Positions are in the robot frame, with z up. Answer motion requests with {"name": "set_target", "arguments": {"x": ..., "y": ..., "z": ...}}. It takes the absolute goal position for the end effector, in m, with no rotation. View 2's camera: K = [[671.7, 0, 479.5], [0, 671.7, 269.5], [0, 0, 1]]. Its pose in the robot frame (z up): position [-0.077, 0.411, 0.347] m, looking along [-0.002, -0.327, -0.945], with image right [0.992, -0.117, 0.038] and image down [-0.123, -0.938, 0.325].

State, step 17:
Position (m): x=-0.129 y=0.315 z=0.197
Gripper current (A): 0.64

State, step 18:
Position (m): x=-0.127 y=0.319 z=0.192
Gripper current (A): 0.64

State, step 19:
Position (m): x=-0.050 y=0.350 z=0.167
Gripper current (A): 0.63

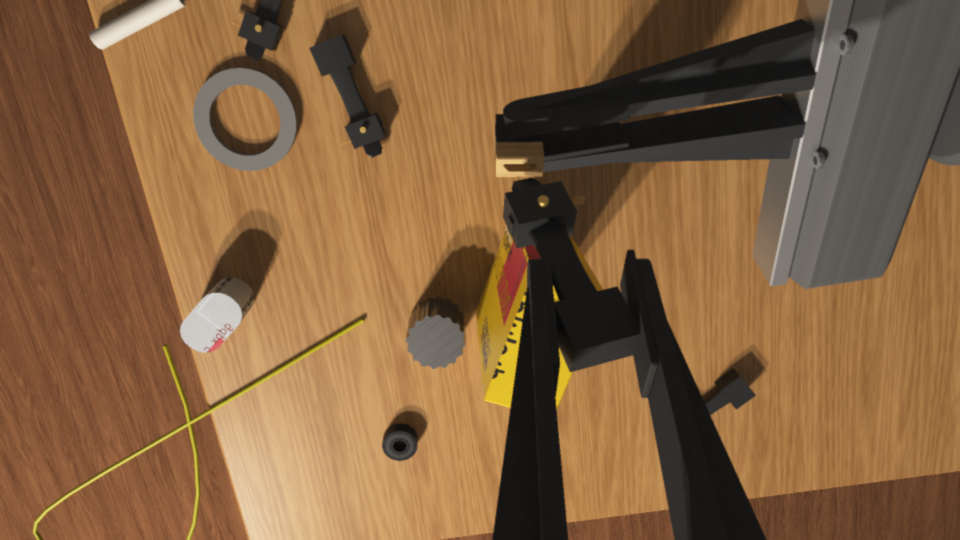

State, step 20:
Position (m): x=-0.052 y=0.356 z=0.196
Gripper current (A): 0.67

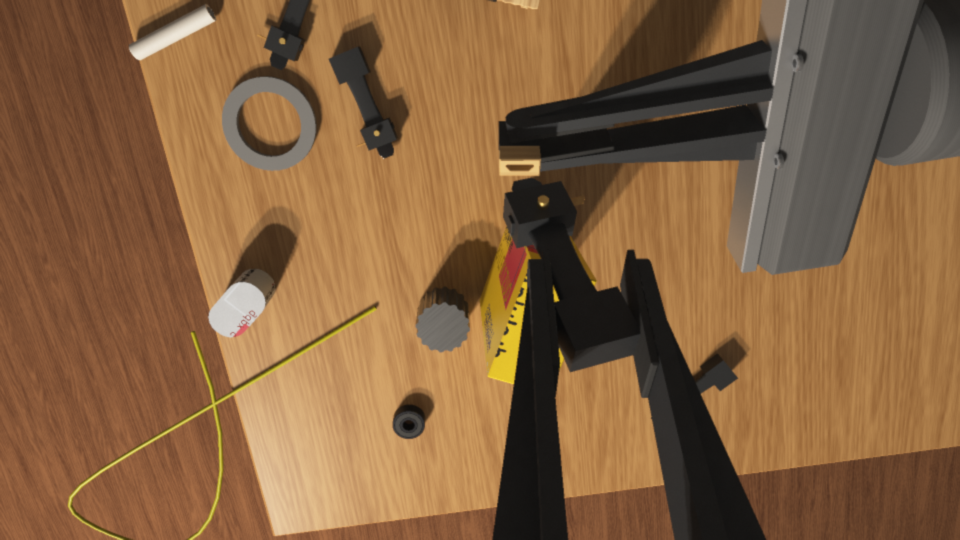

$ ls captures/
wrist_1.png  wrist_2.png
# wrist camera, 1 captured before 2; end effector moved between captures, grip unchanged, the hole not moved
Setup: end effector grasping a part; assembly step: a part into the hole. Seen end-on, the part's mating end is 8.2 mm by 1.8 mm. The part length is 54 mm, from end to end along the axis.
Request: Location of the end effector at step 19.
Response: x=-0.050 y=0.350 z=0.167
